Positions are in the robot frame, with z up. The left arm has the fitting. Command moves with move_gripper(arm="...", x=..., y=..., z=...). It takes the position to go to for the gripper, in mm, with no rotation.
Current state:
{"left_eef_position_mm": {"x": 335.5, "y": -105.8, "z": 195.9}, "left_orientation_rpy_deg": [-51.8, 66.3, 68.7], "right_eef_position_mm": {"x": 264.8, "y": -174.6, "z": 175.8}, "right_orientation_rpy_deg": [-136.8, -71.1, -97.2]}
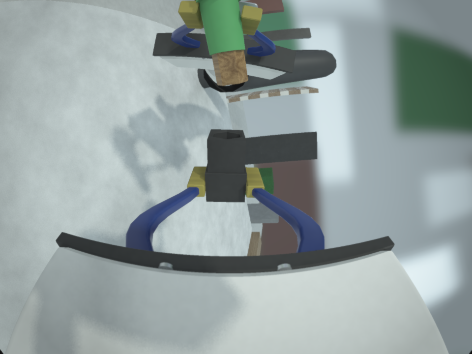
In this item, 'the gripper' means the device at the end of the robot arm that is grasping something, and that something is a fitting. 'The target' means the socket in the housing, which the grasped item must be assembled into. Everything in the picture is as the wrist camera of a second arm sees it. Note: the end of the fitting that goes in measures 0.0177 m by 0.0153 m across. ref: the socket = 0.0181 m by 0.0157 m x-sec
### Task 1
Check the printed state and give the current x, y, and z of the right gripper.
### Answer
{"x": 264.8, "y": -174.6, "z": 175.8}
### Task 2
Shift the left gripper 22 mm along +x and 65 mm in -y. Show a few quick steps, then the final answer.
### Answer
Now at {"x": 335.5, "y": -105.8, "z": 195.9}
Move by {"x": 22.0, "y": -65.0, "z": 0.0}
x: 335.5 + 22.0 = 357.5
y: -105.8 - 65.0 = -170.8
z: 195.9 + 0.0 = 195.9
Final answer: move_gripper(arm="left", x=357.5, y=-170.8, z=195.9)
